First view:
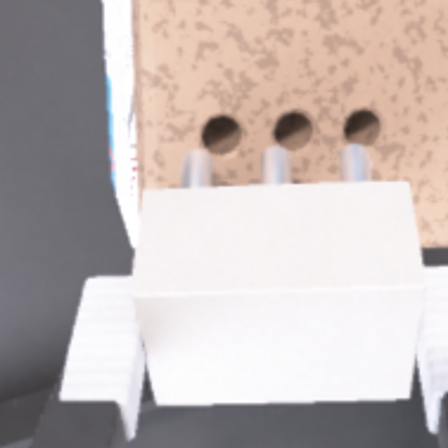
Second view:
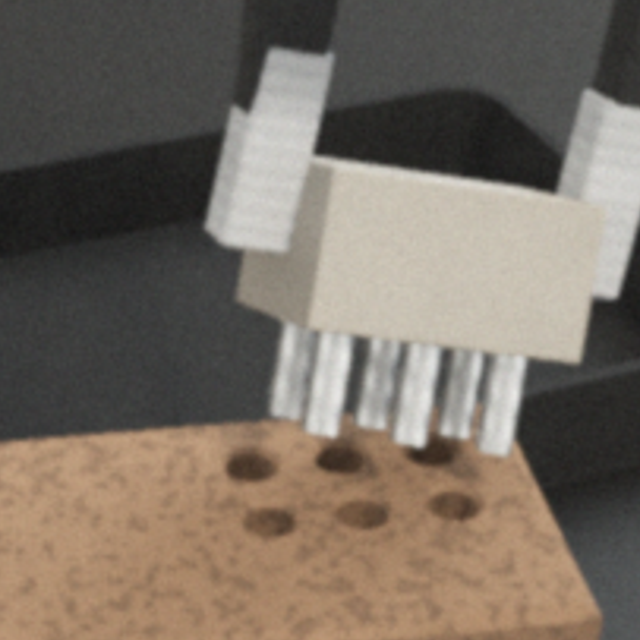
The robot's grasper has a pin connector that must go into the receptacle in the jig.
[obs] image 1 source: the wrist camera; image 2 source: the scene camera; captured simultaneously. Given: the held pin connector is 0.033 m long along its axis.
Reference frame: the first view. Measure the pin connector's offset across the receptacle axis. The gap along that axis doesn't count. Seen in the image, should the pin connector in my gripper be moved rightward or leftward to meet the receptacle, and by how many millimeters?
Rightward, 4.6 mm
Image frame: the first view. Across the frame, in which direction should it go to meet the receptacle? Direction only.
right
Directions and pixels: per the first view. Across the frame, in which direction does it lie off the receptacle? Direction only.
left
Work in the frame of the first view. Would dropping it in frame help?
No
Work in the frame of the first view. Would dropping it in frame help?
No
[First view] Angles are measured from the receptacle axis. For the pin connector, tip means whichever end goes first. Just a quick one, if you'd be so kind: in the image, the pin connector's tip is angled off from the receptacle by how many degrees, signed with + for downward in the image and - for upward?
-24.7°
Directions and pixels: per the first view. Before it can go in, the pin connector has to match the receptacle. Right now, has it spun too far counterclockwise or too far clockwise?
counterclockwise
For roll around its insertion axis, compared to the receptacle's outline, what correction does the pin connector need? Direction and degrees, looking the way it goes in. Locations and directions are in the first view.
Clockwise 6.4°
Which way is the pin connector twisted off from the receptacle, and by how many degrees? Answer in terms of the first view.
Counterclockwise, 6.4°
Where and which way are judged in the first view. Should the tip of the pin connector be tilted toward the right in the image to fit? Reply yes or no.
no
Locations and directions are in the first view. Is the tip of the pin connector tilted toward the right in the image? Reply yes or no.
yes
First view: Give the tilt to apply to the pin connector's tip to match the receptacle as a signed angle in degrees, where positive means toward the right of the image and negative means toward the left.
-11.7°
